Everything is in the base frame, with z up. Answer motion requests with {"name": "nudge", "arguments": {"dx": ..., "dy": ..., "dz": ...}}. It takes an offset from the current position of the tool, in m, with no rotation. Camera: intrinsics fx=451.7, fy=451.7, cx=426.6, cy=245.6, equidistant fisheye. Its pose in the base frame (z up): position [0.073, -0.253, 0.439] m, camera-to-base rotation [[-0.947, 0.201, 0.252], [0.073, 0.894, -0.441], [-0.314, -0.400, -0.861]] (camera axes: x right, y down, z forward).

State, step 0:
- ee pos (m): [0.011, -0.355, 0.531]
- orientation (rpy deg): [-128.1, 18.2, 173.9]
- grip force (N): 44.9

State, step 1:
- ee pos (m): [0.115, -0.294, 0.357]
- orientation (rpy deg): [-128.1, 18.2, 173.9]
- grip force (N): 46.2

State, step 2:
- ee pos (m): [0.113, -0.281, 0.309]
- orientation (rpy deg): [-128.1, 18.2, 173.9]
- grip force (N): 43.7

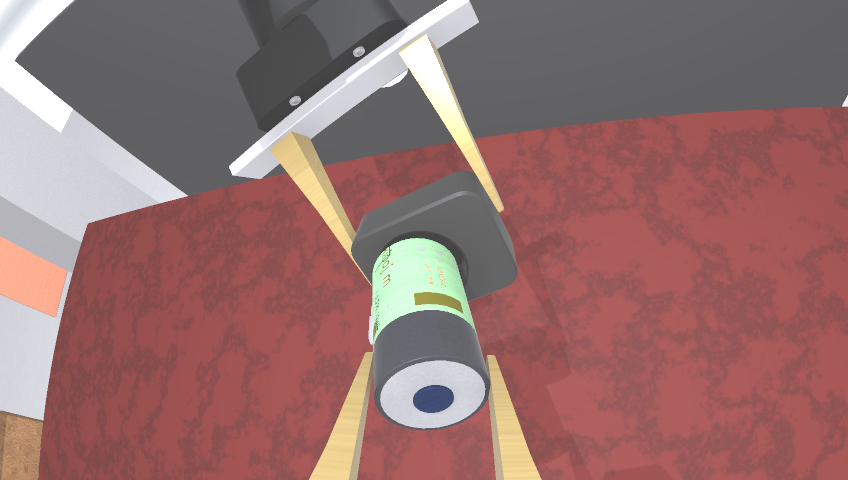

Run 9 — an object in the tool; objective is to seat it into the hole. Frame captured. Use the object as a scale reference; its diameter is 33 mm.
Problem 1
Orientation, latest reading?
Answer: [-128.1, 18.2, 173.9]
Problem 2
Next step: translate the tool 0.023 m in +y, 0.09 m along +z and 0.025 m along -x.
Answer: {"name": "nudge", "arguments": {"dx": -0.025, "dy": 0.023, "dz": 0.090}}
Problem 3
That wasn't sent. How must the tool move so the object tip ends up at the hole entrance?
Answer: {"name": "nudge", "arguments": {"dx": -0.002, "dy": -0.002, "dz": -0.002}}
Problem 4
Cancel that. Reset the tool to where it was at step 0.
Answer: {"name": "nudge", "arguments": {"dx": -0.102, "dy": -0.074, "dz": 0.222}}
